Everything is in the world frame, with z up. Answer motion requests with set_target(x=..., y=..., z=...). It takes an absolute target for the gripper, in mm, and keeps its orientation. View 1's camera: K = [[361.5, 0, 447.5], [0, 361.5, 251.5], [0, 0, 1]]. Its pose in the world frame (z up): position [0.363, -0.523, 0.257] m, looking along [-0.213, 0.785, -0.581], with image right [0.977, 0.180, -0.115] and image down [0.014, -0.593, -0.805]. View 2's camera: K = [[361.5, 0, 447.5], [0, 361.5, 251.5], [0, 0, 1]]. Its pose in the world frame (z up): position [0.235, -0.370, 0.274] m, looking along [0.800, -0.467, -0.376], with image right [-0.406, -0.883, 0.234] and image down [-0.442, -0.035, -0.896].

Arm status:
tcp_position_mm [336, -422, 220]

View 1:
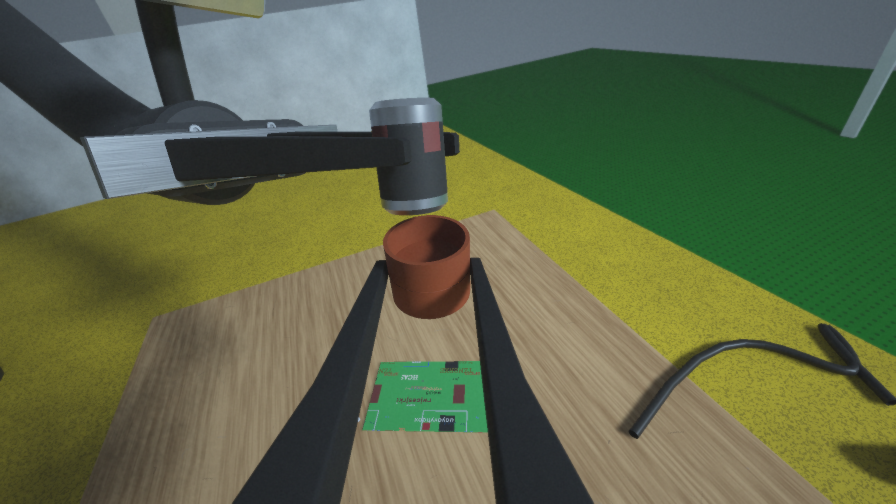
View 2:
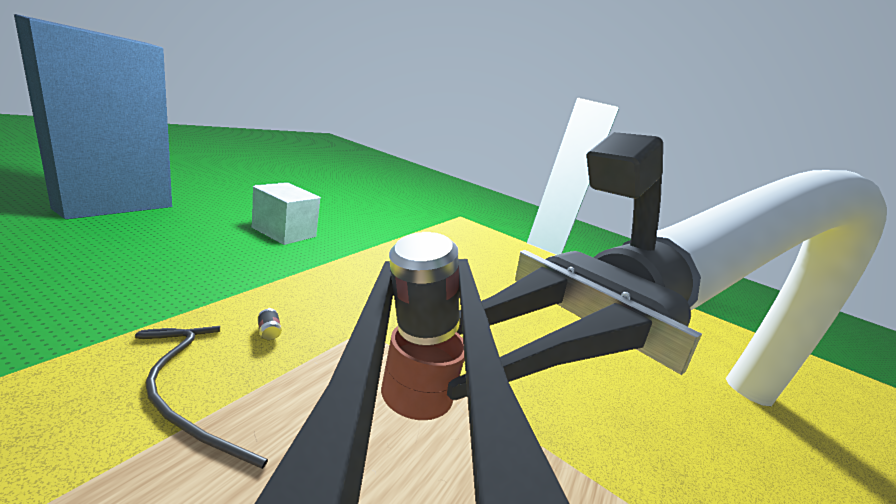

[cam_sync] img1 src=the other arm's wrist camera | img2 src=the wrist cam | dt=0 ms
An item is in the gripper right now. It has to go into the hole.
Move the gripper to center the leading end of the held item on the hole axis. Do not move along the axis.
set_target(x=340, y=-426, z=220)
